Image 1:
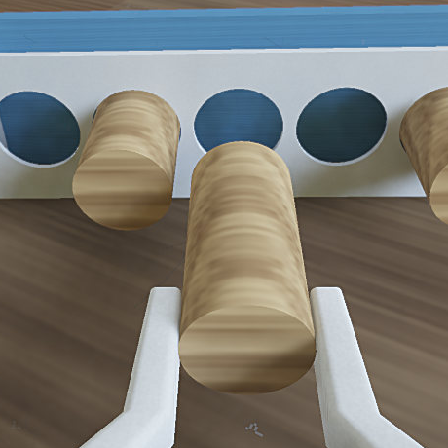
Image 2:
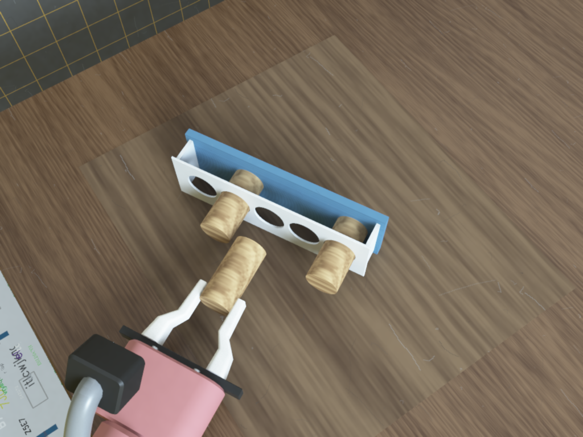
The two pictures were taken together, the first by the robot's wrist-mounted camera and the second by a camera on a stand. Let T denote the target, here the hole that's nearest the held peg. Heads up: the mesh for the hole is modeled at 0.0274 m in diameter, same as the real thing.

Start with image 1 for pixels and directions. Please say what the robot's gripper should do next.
It's lined up and straight, so slide it straight in.
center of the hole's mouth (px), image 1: (238, 129)
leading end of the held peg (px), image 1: (240, 183)
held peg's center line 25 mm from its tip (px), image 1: (242, 246)
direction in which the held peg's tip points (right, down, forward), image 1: [0.03, -0.58, 0.81]
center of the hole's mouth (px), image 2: (269, 217)
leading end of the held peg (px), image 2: (251, 246)
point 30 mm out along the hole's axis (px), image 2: (250, 247)
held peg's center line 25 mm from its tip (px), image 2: (235, 272)
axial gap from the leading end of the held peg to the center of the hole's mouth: 29 mm
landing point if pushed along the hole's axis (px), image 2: (269, 217)
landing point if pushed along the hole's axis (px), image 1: (238, 128)
